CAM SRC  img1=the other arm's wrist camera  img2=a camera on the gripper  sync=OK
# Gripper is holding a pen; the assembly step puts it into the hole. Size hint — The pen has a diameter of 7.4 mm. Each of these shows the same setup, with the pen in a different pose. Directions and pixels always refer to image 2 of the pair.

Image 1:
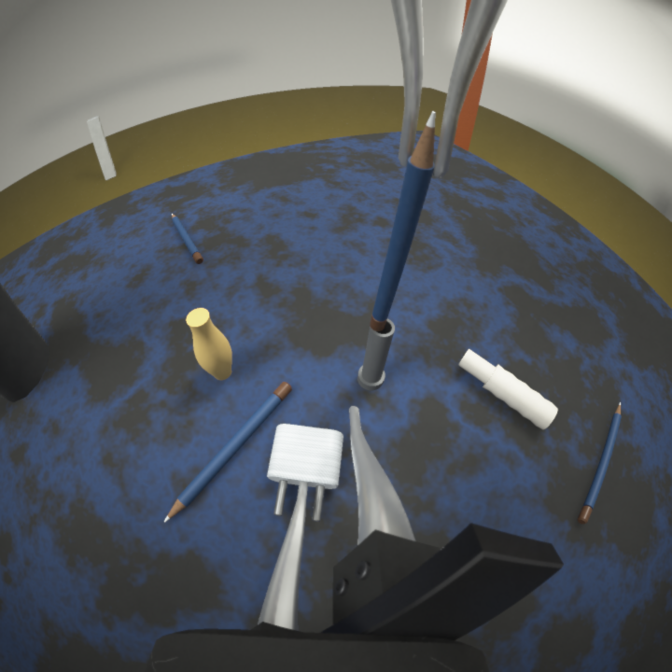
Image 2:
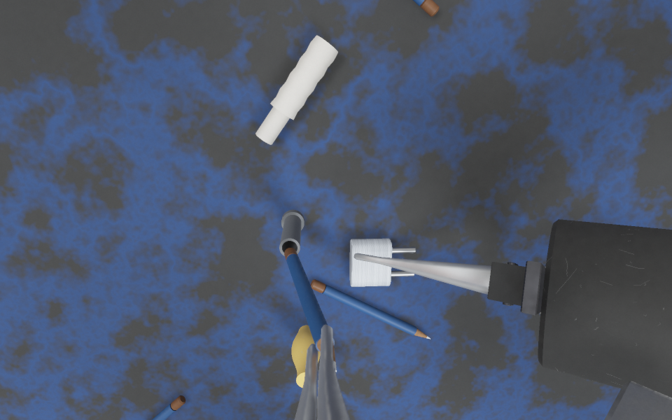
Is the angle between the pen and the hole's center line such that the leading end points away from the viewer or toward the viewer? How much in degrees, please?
away, 3°
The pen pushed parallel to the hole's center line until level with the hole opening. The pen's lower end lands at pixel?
[290, 252]

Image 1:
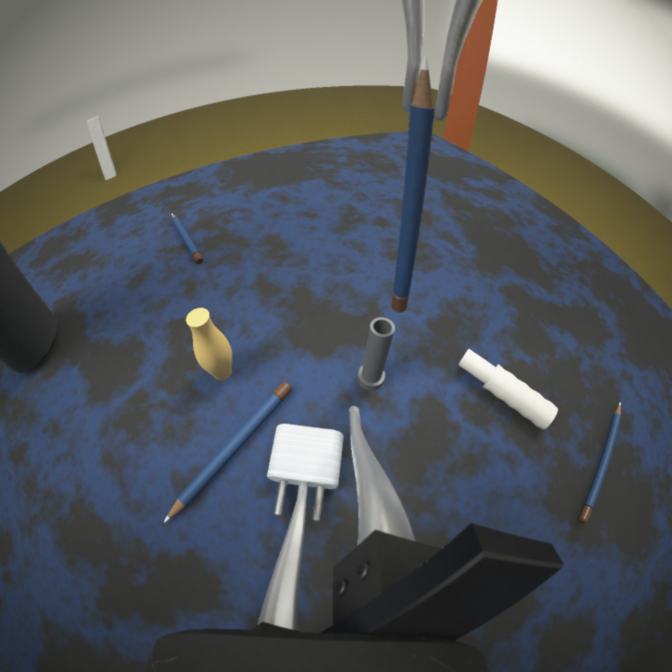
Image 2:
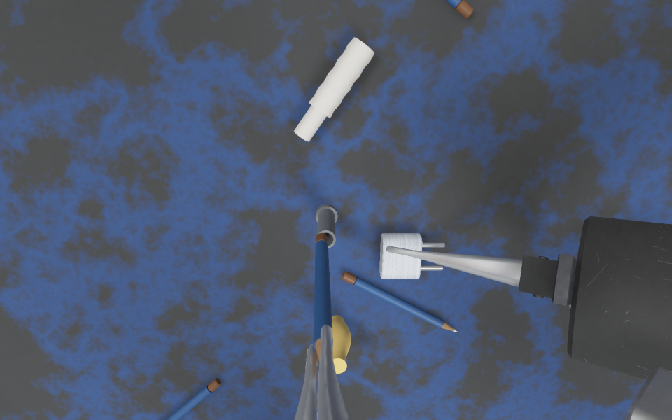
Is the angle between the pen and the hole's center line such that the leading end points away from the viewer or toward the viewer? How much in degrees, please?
toward, 4°
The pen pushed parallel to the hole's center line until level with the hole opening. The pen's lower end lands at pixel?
[322, 230]

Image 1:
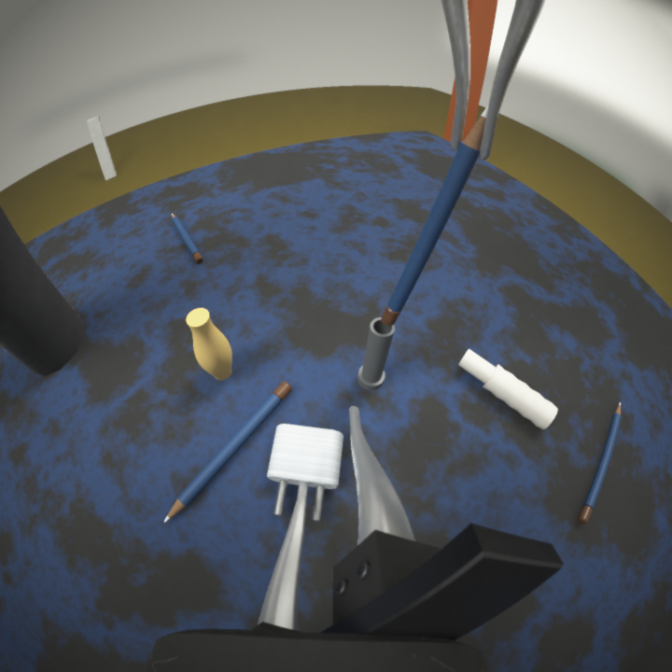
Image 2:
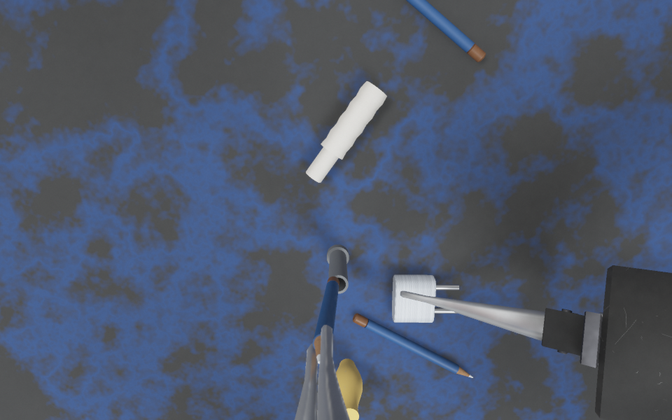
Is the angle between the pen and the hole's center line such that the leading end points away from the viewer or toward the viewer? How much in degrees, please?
away, 10°
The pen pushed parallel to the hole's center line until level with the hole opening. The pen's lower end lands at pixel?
[333, 281]
